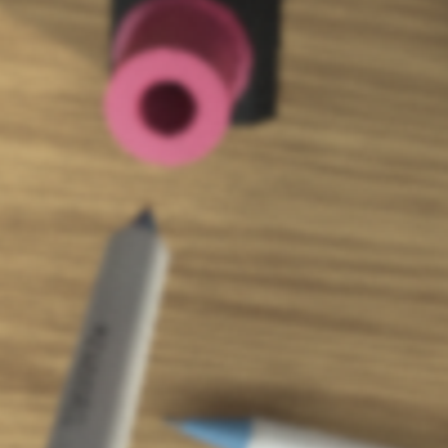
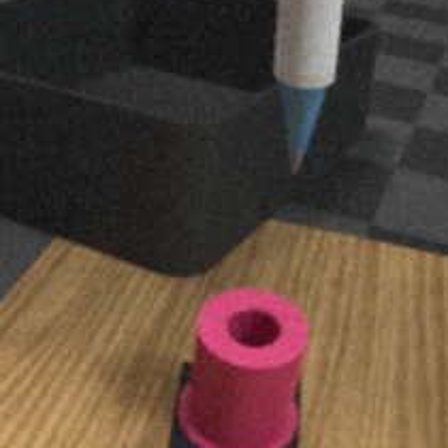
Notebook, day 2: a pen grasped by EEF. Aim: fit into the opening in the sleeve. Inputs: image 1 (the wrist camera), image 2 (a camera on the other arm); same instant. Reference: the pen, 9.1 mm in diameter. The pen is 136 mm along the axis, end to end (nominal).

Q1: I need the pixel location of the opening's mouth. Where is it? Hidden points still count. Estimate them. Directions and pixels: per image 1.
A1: (166, 108)
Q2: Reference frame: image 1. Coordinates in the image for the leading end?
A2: (148, 207)
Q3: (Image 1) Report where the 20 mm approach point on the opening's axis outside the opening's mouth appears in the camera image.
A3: (153, 154)
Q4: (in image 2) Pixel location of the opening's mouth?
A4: (253, 326)
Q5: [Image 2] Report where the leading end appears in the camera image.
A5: (293, 171)
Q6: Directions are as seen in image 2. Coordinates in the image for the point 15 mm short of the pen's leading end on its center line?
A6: (302, 89)
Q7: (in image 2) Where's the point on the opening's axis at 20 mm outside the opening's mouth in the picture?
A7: (267, 242)
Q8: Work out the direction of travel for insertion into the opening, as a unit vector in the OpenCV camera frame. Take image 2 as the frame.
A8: [0.01, 0.75, 0.66]
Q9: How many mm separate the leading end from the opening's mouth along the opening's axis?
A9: 34.4 mm
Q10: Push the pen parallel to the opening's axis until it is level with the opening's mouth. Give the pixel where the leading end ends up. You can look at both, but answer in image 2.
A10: (267, 325)
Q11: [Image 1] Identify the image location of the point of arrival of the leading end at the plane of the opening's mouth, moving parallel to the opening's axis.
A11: (171, 122)
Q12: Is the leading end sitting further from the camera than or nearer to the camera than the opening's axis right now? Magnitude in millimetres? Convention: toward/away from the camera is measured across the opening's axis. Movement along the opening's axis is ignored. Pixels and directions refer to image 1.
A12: further, 2.3 mm
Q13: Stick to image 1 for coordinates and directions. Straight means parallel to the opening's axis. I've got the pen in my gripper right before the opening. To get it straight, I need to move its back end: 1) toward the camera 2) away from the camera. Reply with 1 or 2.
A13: 2
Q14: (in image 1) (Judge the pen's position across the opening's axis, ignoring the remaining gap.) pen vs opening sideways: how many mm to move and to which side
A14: 1.5 mm, left
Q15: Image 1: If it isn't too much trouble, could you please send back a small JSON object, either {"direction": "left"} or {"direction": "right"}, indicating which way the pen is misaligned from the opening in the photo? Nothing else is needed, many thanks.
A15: {"direction": "right"}
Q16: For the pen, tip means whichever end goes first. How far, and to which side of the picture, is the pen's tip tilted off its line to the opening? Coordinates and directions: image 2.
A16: 2.3° to the right
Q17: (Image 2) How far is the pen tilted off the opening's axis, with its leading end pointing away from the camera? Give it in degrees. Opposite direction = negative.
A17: -0.7
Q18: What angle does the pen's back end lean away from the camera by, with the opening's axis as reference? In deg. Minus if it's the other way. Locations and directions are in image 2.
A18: +0.7
